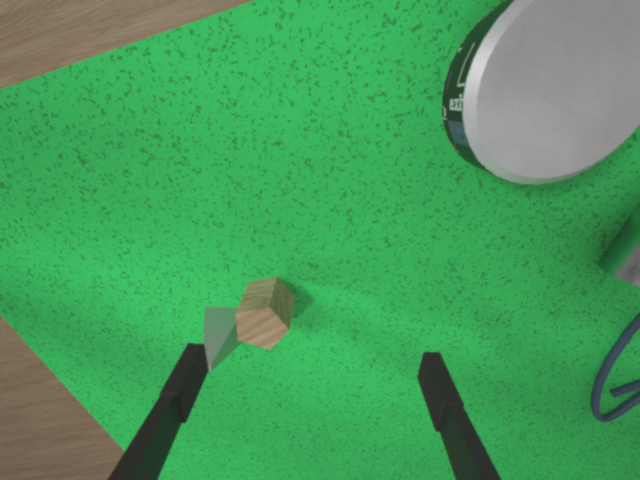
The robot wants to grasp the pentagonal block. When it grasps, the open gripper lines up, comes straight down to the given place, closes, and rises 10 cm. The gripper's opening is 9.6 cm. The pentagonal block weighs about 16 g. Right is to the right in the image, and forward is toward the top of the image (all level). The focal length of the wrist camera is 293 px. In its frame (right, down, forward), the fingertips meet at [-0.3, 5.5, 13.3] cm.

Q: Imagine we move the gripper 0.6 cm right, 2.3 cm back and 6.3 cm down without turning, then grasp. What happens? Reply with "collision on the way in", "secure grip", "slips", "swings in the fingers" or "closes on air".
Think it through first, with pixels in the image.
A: Open fingertips: [255, 308] and [396, 314]
Their height above the table: 1.6 cm
Way in: a finger hits the pentagonal block at [247, 317].
Answer: collision on the way in
